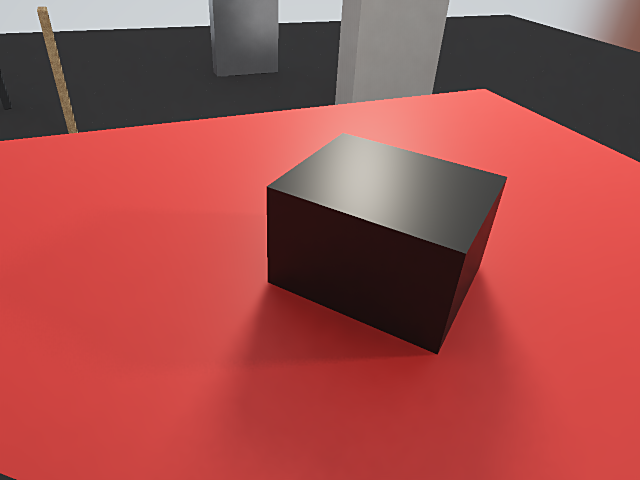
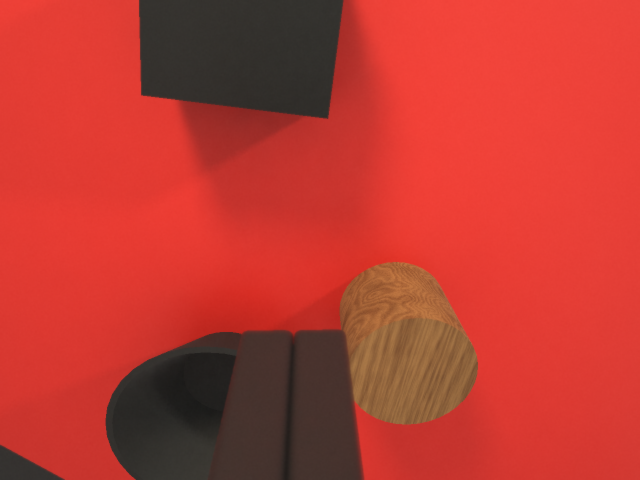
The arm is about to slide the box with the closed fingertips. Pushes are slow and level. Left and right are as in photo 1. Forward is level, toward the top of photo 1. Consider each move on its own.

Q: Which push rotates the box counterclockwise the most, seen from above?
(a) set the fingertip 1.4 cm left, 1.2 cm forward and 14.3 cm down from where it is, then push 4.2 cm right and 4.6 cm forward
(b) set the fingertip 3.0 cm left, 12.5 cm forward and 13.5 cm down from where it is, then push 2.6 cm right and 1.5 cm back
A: (a)

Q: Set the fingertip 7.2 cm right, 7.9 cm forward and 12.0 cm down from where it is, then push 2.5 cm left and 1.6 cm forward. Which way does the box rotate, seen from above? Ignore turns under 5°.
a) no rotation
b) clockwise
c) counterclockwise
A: c

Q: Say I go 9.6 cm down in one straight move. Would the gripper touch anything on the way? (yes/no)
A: no

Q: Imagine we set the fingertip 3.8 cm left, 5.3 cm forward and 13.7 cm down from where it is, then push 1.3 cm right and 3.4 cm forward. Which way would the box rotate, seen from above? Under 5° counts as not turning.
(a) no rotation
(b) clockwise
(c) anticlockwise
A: b

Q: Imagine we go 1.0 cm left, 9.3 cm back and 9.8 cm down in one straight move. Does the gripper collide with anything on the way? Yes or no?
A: Yes
